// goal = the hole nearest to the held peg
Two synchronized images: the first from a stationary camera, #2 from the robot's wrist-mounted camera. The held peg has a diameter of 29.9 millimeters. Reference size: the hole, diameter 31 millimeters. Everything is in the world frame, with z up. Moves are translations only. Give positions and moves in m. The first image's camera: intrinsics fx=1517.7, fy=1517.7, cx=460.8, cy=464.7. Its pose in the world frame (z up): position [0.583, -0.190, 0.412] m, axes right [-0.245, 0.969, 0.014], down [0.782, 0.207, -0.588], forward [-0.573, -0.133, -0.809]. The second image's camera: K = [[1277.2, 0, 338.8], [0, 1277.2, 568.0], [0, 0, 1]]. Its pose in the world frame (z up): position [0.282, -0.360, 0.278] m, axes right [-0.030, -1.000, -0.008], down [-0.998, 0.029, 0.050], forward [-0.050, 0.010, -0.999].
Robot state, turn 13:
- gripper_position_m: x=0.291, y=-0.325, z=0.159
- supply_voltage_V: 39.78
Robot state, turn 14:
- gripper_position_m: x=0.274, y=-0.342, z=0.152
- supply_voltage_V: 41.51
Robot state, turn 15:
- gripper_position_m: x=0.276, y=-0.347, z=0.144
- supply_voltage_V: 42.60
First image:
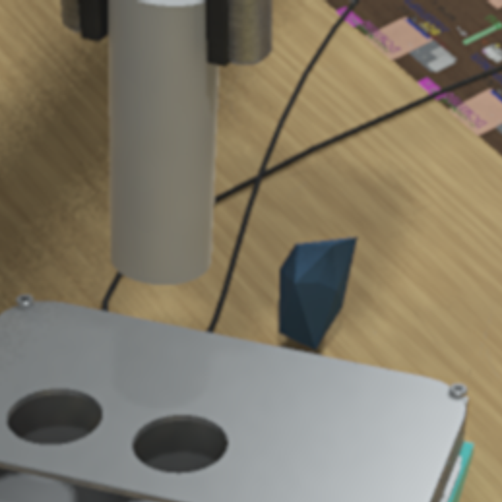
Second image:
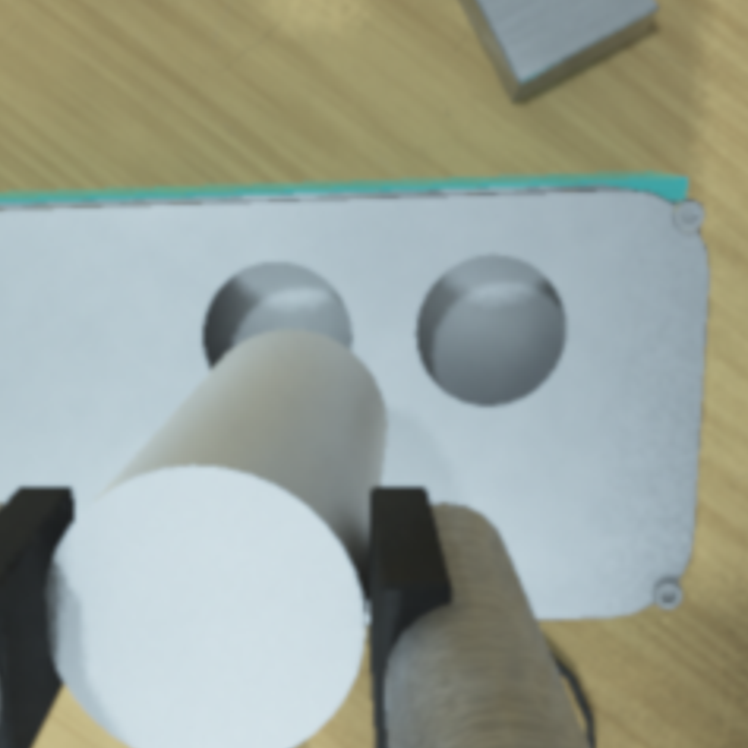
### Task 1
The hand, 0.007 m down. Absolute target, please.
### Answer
x=0.276, y=-0.347, z=0.137
